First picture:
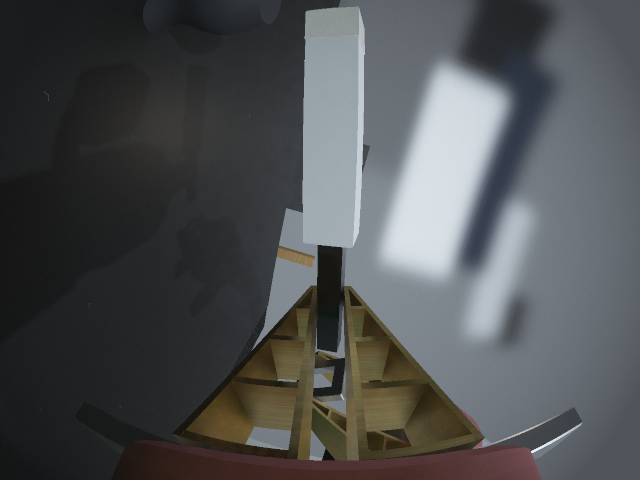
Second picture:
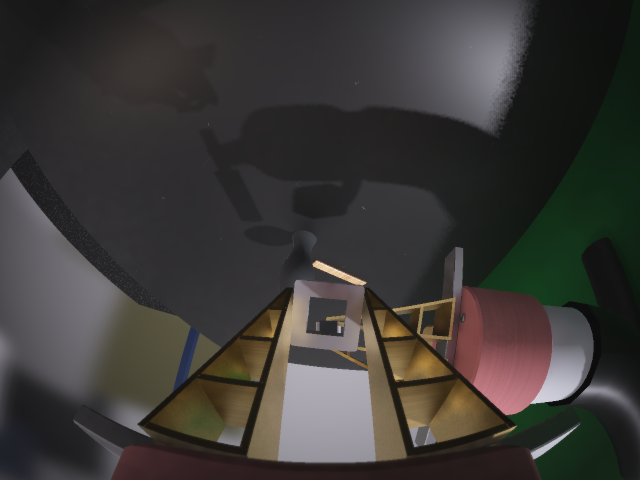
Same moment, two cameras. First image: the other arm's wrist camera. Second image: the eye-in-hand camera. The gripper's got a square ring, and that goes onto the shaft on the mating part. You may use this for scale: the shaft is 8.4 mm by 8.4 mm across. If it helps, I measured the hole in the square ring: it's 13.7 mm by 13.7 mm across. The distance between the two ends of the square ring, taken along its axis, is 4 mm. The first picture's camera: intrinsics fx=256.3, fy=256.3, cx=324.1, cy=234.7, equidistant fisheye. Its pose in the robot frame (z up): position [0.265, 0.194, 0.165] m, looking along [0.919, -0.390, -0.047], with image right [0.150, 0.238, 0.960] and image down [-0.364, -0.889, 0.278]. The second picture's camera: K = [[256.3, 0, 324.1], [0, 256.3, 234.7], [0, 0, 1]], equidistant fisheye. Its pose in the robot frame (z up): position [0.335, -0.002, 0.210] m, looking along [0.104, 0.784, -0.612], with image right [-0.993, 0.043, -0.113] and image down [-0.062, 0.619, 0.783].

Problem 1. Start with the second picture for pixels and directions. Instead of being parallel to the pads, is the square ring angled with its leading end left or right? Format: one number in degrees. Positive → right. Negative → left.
1
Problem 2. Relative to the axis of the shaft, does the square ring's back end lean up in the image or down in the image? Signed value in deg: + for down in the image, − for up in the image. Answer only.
20
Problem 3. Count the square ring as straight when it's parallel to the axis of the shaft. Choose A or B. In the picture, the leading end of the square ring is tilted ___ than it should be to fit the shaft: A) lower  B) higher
B
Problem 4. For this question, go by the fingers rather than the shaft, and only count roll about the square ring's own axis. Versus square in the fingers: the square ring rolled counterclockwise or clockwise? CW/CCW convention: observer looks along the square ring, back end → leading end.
clockwise
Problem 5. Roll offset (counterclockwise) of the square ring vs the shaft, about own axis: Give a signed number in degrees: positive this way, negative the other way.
-6
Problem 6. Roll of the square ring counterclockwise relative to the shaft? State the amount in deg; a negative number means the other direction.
-6
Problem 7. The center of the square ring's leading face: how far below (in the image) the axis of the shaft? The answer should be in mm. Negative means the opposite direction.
-4
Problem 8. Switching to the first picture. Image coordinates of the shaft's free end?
[329, 344]
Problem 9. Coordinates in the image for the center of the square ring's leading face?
[319, 377]
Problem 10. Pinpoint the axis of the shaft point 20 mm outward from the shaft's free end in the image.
[327, 374]
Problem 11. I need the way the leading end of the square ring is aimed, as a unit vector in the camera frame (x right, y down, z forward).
[-0.32, -0.92, -0.24]
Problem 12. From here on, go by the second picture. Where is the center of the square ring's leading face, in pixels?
[326, 314]
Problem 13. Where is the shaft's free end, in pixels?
[328, 329]
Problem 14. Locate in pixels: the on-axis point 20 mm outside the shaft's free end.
[328, 326]
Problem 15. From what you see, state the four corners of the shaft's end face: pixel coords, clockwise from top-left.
[319, 320], [337, 320], [337, 338], [319, 338]
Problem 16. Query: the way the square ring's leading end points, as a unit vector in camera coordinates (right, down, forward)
[0.03, 0.08, 1.00]
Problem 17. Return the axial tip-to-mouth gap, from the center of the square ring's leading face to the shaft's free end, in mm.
25 mm
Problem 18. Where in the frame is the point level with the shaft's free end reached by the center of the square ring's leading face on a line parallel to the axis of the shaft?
[326, 320]
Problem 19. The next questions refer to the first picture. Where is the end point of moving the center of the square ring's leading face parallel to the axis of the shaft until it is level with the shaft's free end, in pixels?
[320, 341]
